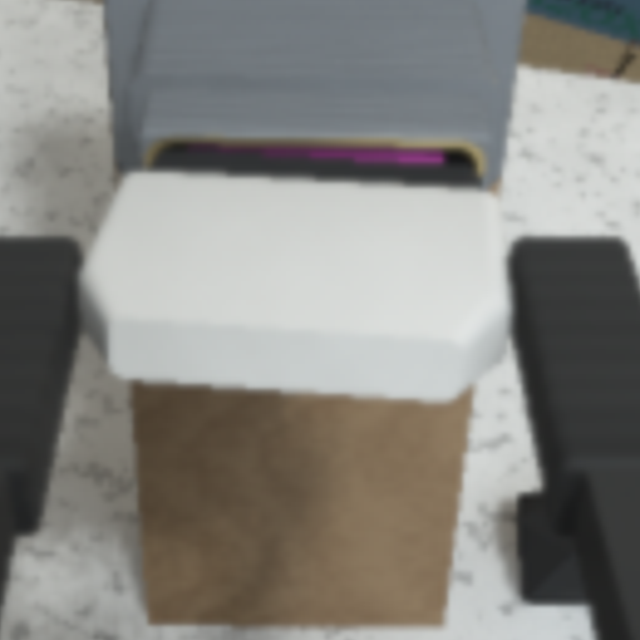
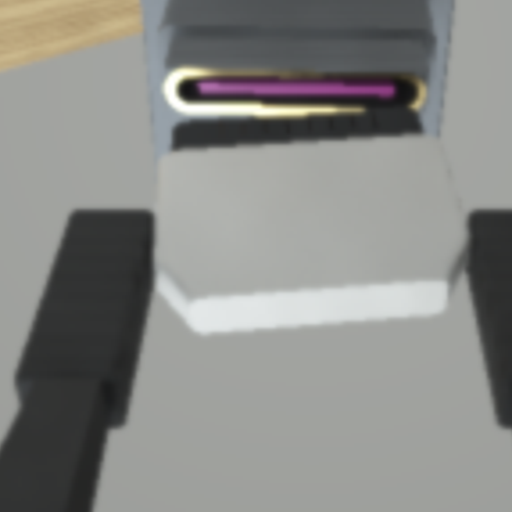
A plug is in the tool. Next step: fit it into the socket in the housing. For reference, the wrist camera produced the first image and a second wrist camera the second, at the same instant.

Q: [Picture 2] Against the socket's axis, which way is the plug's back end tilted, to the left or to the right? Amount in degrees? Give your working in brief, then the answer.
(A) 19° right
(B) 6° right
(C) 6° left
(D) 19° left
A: Leading end at [296, 124]
30 mm back along its center line: [320, 306]
If it were straight, that would be at [292, 282]
The difference has a component of 28.3 px to the right
At about 9.07 px/mm, that's 28.3 / 9.07 = 3.1 mm
Its back end leans asin(3.1 / 30) = 6° that way, so its leading end points to the left
So: B

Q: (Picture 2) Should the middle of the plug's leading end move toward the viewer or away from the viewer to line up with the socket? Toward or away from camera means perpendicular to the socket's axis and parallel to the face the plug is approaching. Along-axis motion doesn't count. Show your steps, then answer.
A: Picture 2: leading end at [296, 124], socket at [296, 92]
Picture 1: leading end at [315, 175], socket at [315, 164]
Let g be the gap along the axis, d the offset away from picture 2's camera, and s the offset to the right in picture 2
s ≈ 0.2 mm
In picture 2 it looks 4.4 mm out along the axis: 0.54 g + 0.84 d = 4.4
In picture 1 it looks 1.1 mm out along the axis: 0.6 g - 0.8 d - 0.04 s = 1.1
Solving: g = 4.8 mm, d = 2.2 mm
So: Toward

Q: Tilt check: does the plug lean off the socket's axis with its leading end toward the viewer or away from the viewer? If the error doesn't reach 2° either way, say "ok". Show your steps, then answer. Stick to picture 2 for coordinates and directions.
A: If it were straight, the plug would be seen about 35° from end-on
It's seen about 42° from end-on
Its back end leans 42 - 35 = 7° away from the viewer, so its leading end points toward the viewer
So: Toward

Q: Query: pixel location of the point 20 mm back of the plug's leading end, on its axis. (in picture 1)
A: [295, 287]

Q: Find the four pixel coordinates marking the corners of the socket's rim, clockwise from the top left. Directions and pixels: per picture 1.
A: [156, 142], [475, 147], [470, 185], [158, 181]

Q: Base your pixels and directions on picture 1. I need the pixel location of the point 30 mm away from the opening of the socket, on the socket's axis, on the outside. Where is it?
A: [319, 372]

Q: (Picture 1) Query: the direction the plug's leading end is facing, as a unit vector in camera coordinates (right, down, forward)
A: [0.10, -0.40, 0.91]

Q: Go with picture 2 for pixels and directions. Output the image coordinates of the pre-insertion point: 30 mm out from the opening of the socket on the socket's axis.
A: [292, 237]

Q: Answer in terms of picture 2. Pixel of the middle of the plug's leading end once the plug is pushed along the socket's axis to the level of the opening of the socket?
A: [297, 105]

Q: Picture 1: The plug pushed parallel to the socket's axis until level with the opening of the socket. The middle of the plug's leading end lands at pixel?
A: [314, 147]
